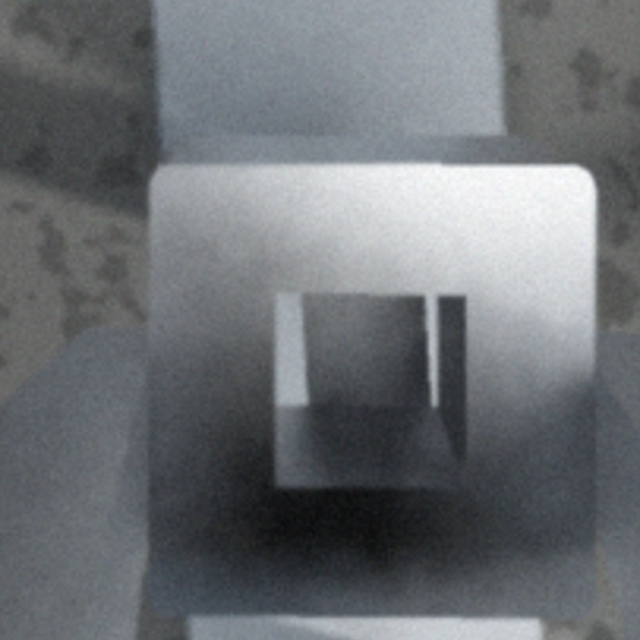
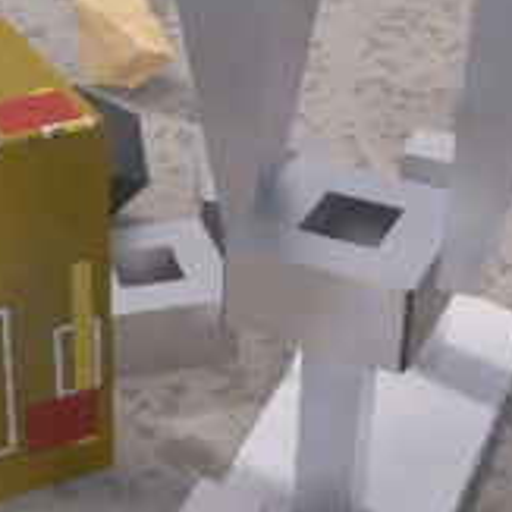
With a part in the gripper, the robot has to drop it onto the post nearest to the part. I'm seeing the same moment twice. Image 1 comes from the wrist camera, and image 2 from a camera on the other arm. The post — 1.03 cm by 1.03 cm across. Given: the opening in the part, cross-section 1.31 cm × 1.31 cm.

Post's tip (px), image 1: [366, 350]
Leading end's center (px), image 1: [355, 324]
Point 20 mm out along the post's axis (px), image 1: [391, 447]
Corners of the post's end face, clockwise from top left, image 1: [300, 291], [425, 284], [433, 410], [308, 417]
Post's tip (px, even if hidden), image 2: [344, 299]
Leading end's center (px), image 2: [345, 301]
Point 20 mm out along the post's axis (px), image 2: [352, 192]
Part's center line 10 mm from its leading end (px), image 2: [349, 248]
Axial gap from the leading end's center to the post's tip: 1.5 mm
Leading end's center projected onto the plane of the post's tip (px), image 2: [344, 309]
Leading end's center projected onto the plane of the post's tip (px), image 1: [354, 318]

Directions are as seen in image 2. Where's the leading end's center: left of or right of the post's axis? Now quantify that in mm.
0.2 mm right

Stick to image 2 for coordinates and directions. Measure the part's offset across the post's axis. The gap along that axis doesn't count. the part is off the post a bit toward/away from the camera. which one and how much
toward, 2.8 mm

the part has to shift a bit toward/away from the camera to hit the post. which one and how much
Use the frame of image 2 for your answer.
away, 2.8 mm

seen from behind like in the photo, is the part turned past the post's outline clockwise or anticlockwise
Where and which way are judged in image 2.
clockwise

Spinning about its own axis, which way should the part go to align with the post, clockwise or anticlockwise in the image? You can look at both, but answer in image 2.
It should go anticlockwise.

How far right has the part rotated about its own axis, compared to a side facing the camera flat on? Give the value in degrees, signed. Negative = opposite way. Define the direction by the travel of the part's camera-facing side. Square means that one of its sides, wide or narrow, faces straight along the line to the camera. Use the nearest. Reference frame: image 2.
-19
